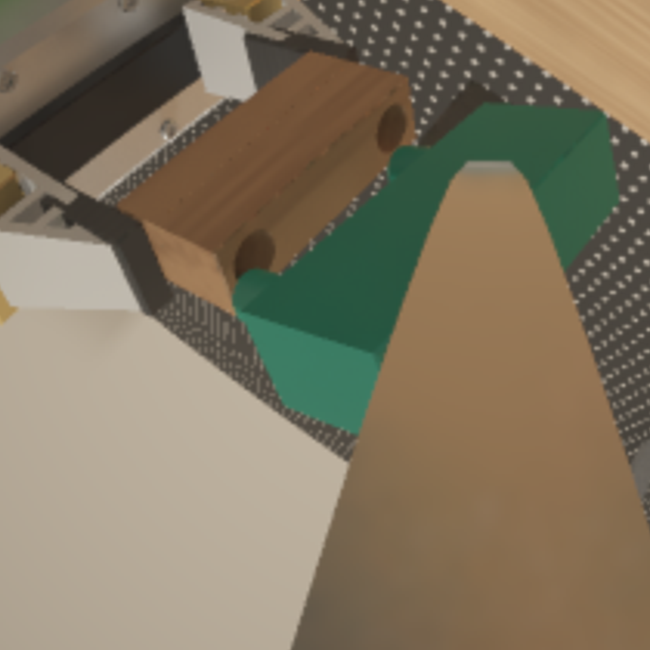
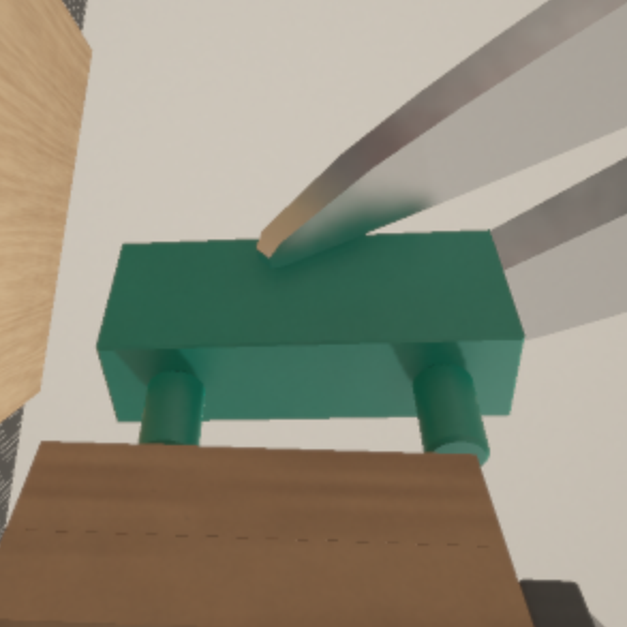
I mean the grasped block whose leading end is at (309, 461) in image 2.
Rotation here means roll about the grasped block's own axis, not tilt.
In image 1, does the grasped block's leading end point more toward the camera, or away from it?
Away
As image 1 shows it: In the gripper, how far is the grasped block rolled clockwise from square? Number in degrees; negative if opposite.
-6
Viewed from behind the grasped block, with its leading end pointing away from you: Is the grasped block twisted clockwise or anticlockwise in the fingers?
Anticlockwise
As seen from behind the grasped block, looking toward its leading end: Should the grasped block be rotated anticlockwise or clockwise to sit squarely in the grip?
Clockwise
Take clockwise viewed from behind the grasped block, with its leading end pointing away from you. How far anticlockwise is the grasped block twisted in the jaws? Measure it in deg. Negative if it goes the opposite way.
6
